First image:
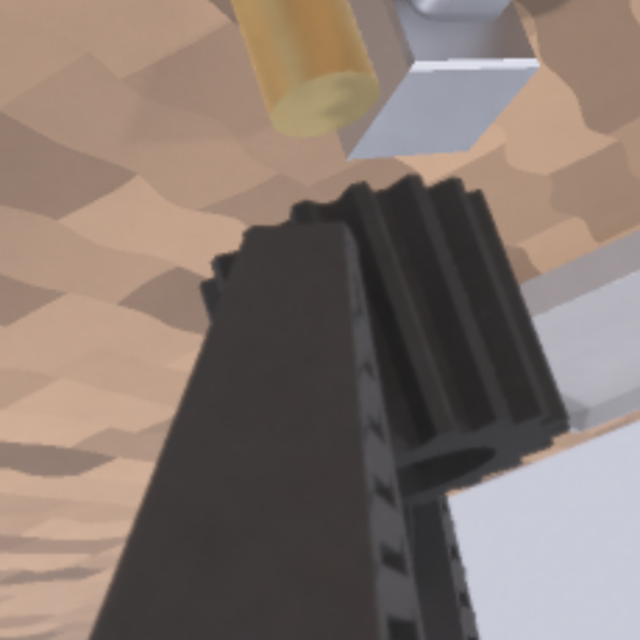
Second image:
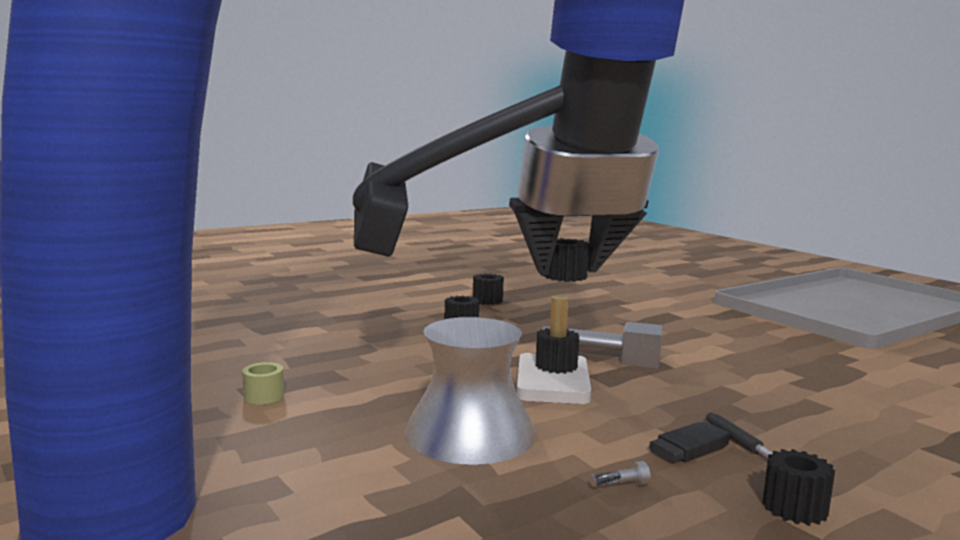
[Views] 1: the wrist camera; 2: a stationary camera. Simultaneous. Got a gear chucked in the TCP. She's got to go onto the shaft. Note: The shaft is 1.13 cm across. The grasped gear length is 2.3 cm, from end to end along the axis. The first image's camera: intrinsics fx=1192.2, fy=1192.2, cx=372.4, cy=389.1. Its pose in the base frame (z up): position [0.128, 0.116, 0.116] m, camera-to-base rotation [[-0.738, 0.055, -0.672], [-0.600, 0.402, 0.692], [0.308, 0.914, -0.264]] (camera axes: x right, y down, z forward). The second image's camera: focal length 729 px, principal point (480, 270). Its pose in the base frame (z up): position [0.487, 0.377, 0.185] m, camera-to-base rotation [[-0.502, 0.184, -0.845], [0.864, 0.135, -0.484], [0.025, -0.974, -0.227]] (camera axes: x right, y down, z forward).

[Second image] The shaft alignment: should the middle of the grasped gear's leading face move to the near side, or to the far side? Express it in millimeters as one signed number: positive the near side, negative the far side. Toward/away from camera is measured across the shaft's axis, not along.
-2.1
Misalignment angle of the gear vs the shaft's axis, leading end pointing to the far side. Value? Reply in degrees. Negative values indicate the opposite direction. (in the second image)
0
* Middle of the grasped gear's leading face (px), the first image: (345, 253)
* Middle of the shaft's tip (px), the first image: (326, 105)
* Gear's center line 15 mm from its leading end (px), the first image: (393, 394)
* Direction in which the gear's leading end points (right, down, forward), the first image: [-0.31, -0.91, 0.27]
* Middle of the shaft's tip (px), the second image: (559, 297)
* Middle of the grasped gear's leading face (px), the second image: (565, 276)
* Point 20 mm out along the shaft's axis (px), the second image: (561, 268)
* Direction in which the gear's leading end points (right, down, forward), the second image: [-0.02, 0.97, 0.23]
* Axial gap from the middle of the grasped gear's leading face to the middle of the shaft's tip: 14.8 mm
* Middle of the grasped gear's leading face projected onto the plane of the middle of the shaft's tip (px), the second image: (564, 298)
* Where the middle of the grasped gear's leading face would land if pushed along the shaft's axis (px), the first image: (300, 123)
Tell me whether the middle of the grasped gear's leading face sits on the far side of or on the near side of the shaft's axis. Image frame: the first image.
Far side
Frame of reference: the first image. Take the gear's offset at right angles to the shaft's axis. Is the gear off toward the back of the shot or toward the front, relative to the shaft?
Toward the back
